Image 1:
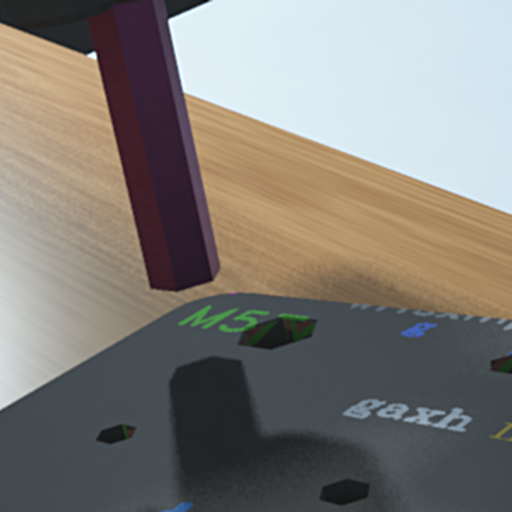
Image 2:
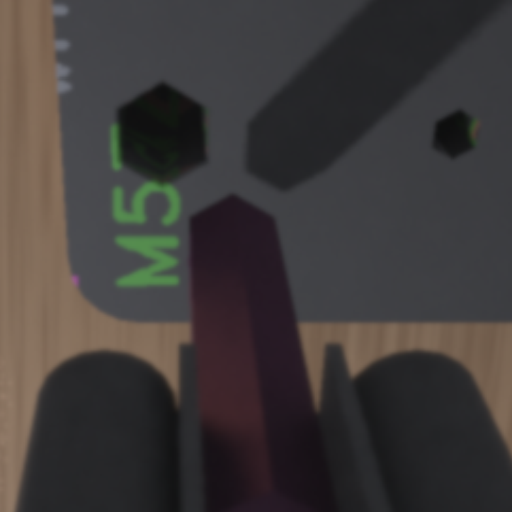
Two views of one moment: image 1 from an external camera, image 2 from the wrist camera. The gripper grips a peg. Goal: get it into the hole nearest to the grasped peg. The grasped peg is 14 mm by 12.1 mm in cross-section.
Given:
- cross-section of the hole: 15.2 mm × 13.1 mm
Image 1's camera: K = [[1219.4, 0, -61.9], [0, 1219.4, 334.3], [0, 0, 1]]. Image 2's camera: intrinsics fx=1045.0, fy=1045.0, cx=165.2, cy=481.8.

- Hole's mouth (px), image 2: (163, 135)
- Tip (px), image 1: (185, 278)
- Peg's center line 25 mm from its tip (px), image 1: (157, 151)
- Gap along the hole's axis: 14 mm

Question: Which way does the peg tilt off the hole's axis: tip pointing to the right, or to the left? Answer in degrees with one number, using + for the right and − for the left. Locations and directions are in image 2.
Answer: 0
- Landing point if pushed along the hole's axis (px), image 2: (226, 204)
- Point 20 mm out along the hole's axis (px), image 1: (256, 233)

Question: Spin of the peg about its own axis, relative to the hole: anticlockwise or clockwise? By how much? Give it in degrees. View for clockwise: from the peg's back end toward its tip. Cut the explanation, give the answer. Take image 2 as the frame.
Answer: 0 degrees
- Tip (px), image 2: (231, 240)
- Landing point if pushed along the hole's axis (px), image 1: (201, 346)
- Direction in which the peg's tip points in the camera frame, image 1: [0.27, 0.91, 0.31]
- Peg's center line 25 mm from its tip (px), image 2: (240, 318)
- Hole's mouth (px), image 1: (277, 332)
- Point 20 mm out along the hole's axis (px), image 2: (163, 181)

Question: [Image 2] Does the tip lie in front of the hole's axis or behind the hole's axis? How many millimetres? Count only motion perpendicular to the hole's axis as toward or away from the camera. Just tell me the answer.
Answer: 11 mm behind

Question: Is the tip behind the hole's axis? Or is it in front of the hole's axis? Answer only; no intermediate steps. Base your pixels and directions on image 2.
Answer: Behind
